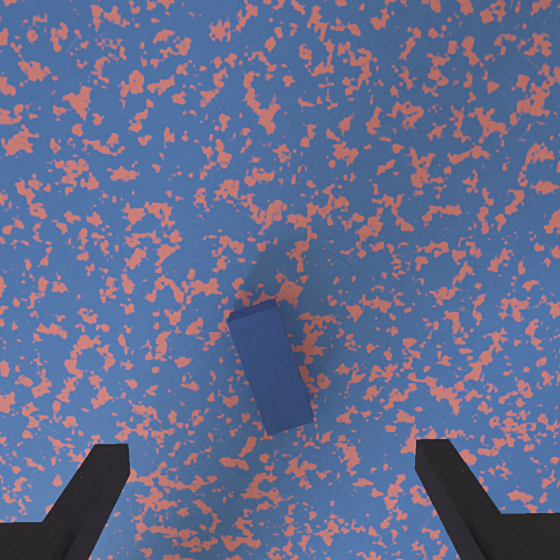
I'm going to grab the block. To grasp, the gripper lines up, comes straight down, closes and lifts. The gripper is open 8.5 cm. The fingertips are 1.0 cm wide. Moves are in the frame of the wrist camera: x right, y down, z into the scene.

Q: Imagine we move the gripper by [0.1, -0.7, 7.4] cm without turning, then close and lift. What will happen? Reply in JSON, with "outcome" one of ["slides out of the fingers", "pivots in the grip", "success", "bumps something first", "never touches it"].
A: {"outcome": "never touches it"}

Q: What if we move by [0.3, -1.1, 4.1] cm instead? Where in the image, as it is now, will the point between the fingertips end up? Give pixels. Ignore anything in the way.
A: [281, 387]

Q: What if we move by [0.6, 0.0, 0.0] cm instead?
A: [292, 455]
